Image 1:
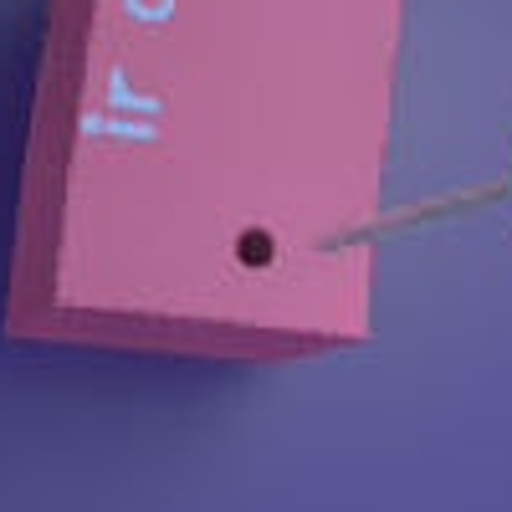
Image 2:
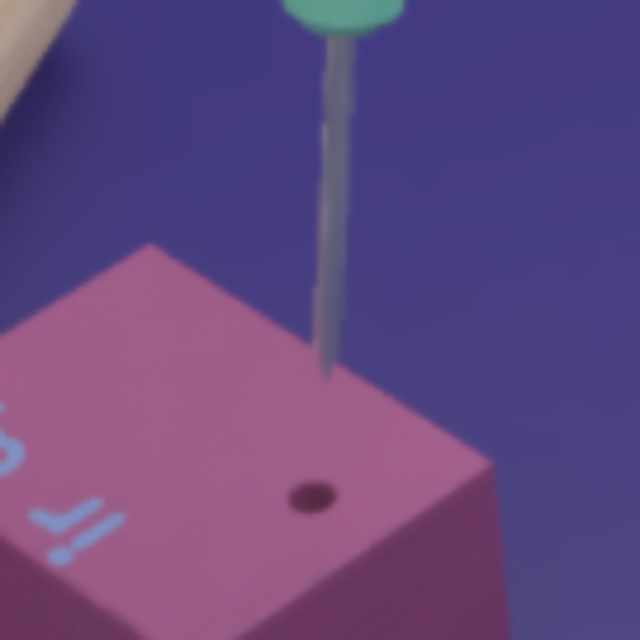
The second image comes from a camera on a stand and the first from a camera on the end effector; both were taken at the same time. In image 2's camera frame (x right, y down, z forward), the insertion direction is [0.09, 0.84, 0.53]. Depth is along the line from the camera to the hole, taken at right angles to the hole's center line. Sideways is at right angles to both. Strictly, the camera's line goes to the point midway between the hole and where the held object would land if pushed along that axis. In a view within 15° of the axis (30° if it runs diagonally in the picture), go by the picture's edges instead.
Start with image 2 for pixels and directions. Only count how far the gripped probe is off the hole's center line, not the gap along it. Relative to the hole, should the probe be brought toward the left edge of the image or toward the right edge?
It should be brought toward the left edge.
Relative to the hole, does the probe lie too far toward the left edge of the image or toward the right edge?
It lies too far toward the right edge.
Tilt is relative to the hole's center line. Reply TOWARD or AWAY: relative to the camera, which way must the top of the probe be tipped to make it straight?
TOWARD
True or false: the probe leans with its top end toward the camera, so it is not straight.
False
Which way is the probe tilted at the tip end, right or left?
Left
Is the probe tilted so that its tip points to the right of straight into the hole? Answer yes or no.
no
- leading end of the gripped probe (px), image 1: (311, 247)
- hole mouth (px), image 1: (256, 247)
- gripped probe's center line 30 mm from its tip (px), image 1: (488, 195)
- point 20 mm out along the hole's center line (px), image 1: (317, 218)
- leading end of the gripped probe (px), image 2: (325, 383)
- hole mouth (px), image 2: (311, 496)
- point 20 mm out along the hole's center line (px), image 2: (291, 333)
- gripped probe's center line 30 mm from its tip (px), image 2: (338, 95)
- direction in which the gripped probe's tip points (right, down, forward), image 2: [-0.05, 0.93, 0.37]
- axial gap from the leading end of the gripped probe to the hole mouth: 13.8 mm
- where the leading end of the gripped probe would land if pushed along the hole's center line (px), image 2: (339, 494)
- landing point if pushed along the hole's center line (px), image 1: (269, 265)
